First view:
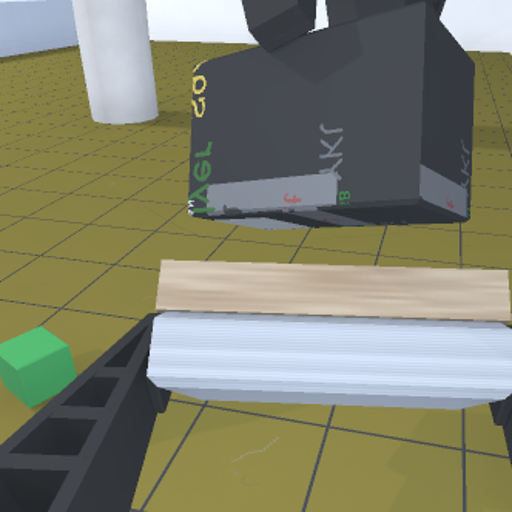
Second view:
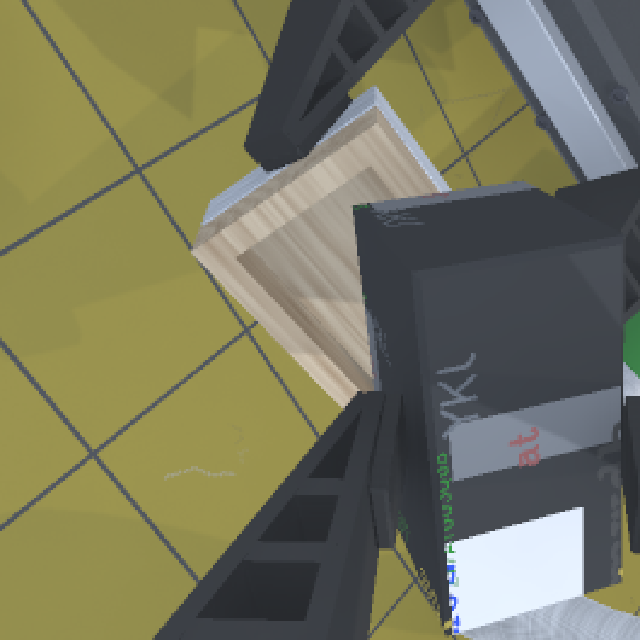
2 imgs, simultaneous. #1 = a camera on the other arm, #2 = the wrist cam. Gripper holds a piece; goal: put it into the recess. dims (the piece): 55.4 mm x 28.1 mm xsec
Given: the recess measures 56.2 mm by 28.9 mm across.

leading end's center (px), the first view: [324, 219]
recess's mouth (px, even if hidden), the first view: [332, 291]
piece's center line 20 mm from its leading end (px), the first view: [328, 129]
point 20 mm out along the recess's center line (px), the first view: [334, 210]
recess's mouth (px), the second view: [398, 326]
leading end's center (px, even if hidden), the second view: [451, 350]
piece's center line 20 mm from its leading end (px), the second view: [492, 401]
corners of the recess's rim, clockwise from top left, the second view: [234, 258], [370, 165], [540, 385], [420, 455]
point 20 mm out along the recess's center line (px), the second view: [403, 389]
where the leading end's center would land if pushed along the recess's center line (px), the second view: [444, 309]
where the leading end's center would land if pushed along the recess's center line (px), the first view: [322, 280]
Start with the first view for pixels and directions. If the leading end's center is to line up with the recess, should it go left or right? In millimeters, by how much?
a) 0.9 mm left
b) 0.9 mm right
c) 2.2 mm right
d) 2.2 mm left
c
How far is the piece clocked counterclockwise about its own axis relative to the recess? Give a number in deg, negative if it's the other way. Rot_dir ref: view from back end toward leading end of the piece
-31
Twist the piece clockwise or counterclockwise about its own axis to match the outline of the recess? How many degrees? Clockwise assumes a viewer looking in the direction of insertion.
31 degrees counterclockwise
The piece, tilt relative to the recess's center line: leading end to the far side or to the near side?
far side
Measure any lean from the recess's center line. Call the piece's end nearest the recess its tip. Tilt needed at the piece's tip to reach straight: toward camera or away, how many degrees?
Toward, 16°
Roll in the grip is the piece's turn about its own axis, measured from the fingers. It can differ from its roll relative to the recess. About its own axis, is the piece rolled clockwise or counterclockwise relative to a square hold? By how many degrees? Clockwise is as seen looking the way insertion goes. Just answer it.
3 degrees counterclockwise
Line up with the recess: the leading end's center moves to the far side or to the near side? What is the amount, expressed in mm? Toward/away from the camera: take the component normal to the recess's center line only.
8.8 mm to the far side
